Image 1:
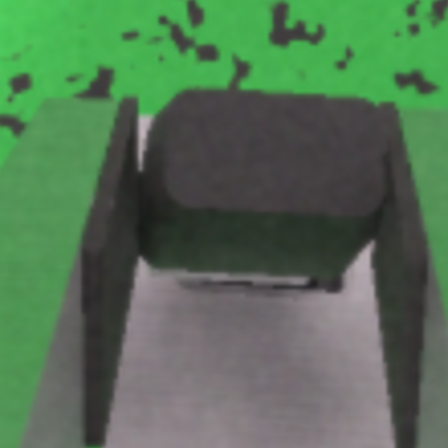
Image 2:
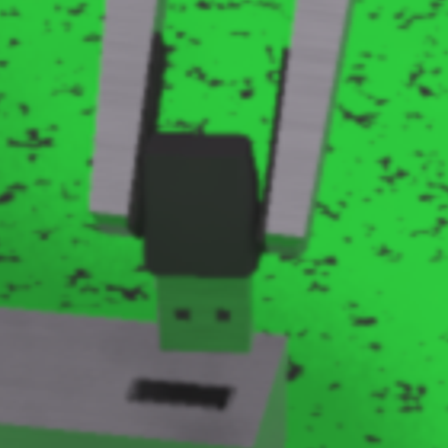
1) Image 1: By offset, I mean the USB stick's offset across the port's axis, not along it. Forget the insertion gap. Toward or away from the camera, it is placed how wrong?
Too much toward the camera
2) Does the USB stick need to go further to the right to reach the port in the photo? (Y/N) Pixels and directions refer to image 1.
Y
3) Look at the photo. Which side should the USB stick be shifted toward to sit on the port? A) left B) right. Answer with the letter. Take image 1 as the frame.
B
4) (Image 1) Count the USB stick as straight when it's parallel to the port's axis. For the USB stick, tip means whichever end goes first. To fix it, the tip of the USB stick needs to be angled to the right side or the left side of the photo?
It needs to be angled to the right side.
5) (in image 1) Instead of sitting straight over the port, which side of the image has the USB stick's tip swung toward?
Left
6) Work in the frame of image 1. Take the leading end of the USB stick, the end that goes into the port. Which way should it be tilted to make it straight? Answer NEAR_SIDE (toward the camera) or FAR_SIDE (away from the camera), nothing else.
NEAR_SIDE
